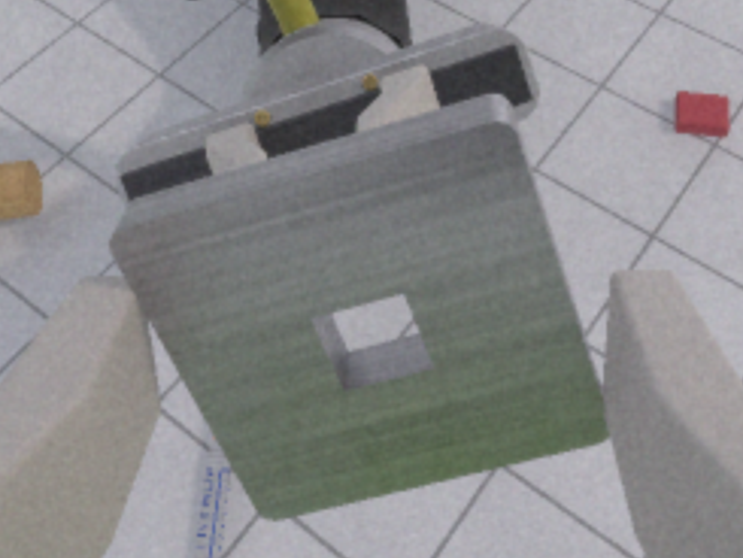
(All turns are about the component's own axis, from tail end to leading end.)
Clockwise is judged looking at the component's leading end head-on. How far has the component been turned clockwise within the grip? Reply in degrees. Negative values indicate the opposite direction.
17
